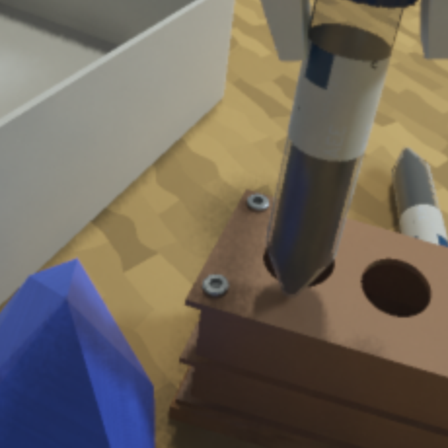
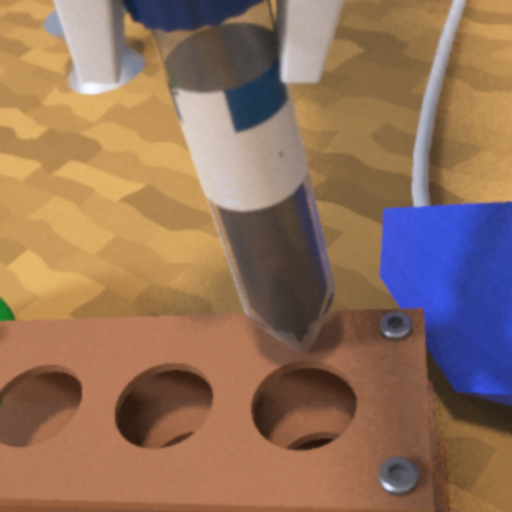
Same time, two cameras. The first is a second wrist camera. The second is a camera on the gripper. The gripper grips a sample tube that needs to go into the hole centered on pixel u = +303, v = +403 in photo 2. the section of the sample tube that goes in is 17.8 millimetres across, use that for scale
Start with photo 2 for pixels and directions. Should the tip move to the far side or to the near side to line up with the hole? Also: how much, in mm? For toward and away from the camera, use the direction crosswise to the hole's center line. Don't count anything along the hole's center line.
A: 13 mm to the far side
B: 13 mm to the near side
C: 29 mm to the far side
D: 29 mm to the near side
B

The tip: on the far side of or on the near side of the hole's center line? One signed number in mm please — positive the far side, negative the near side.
13

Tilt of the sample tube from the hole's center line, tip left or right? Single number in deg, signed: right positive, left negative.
1

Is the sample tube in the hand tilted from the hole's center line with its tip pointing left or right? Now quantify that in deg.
1 degree right

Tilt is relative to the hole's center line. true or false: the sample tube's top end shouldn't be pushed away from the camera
false

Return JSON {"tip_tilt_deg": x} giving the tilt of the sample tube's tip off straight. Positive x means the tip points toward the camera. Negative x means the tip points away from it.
{"tip_tilt_deg": -4}
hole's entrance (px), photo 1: (299, 258)
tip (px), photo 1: (290, 291)
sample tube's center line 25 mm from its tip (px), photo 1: (308, 215)
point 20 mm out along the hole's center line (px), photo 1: (311, 205)
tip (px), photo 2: (302, 343)
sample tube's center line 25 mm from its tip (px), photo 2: (278, 261)
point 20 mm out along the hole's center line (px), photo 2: (284, 332)
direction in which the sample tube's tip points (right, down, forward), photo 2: [0.23, 0.76, 0.61]
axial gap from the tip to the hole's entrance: 2 mm
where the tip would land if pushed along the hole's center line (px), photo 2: (303, 348)
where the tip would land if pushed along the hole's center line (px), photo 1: (289, 295)

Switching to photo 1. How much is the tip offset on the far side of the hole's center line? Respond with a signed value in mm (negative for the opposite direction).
-13

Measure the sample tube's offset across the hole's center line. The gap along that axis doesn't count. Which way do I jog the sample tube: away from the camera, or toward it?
away

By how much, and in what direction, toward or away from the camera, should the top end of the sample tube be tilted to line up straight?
4° toward the camera

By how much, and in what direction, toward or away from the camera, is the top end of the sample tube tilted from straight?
4° away from the camera
